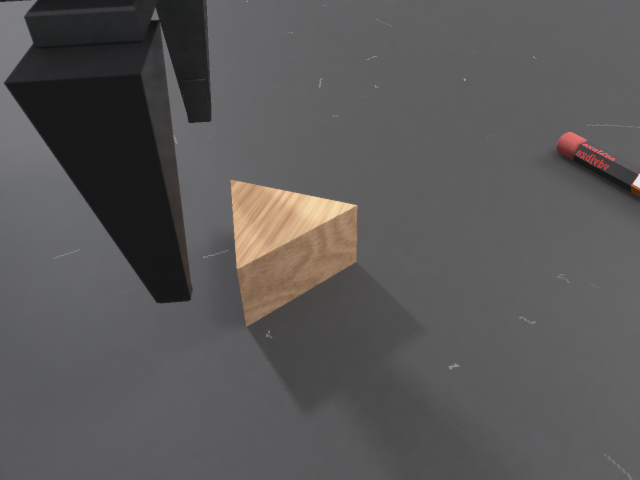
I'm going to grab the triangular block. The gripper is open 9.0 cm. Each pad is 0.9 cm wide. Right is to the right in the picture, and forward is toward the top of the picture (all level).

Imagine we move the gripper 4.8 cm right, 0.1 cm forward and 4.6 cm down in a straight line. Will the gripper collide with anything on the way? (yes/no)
yes
